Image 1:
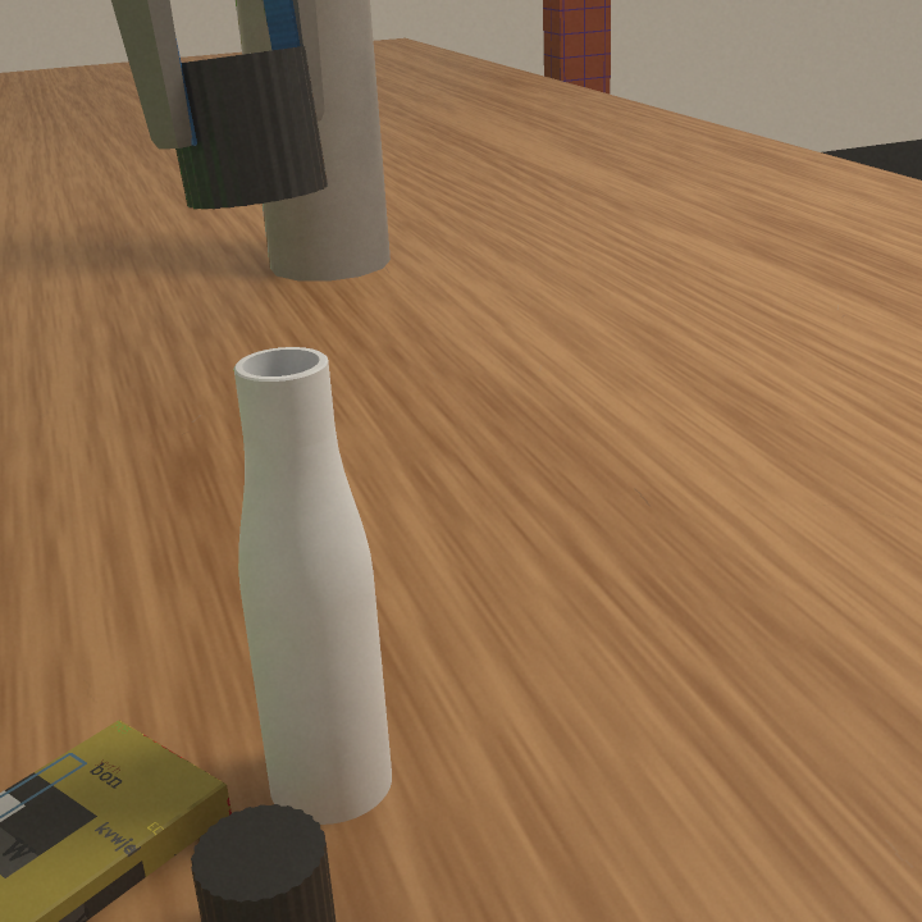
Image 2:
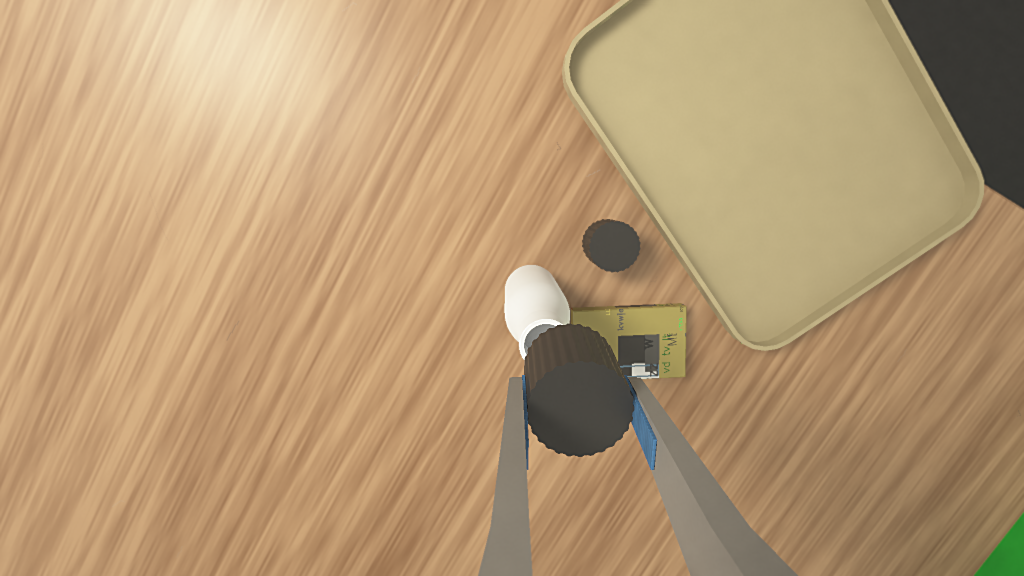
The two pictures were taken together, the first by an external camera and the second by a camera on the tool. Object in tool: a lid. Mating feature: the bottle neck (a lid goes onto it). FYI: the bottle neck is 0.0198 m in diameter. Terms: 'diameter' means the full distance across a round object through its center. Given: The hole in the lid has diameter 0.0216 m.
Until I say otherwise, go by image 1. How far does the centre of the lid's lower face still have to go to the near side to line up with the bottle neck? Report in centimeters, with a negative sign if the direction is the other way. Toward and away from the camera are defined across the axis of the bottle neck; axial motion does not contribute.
-0.59
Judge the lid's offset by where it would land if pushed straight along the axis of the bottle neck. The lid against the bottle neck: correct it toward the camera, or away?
away
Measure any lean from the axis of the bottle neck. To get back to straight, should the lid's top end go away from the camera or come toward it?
Toward
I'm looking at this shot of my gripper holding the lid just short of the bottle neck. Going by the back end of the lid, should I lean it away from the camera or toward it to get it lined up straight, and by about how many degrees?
Toward the camera, 5.7°
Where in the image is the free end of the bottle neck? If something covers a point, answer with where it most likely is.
[281, 362]
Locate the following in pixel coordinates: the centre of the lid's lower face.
[258, 195]
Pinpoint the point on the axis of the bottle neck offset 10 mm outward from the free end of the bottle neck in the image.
[275, 317]
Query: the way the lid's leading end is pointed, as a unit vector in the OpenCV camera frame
[0.13, 0.93, 0.34]
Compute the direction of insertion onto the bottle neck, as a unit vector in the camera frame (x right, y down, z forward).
[0.05, 0.91, 0.42]
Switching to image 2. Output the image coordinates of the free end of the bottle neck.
[545, 345]
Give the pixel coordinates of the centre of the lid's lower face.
[569, 365]
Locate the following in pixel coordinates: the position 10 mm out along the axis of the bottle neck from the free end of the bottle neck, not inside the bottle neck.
[548, 353]
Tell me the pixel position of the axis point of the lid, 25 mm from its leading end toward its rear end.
[579, 408]
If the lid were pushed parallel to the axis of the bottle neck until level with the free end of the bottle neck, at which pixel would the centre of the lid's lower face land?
[557, 333]
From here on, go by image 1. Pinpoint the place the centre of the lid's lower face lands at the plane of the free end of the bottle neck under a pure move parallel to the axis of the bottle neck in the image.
[279, 372]
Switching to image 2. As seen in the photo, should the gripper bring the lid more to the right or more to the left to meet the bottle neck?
It should bring it more to the left.
